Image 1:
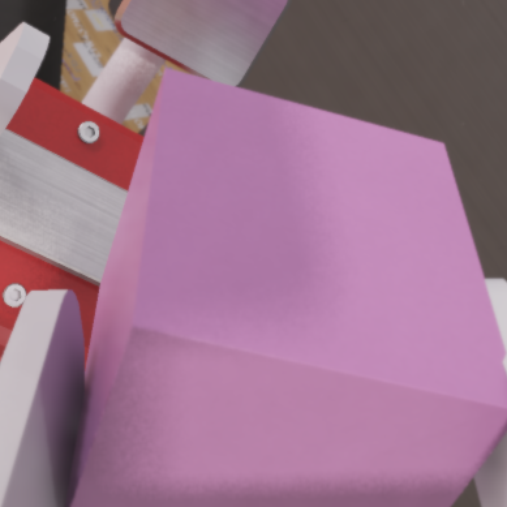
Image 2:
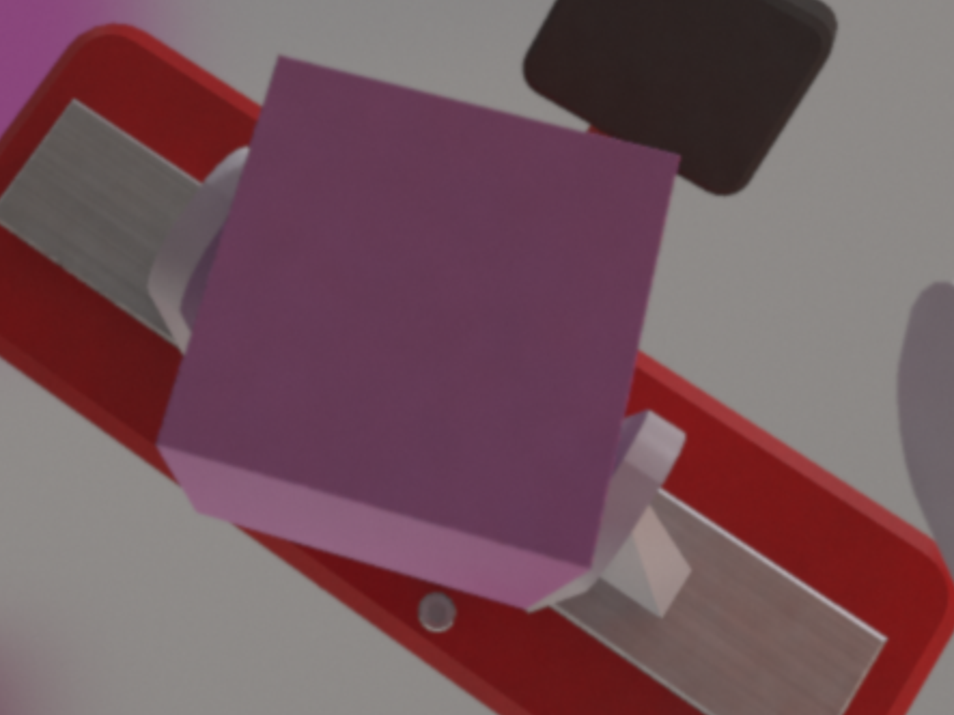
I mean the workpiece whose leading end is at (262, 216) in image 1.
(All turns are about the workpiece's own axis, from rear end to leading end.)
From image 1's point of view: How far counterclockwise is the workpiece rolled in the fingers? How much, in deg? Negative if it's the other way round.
-19
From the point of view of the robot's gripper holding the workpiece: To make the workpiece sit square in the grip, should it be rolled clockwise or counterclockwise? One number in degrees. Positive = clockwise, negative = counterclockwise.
-19
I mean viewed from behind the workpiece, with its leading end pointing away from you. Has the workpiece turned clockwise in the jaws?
yes
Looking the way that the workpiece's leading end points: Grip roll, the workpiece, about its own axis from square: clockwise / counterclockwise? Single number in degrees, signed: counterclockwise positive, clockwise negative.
-19
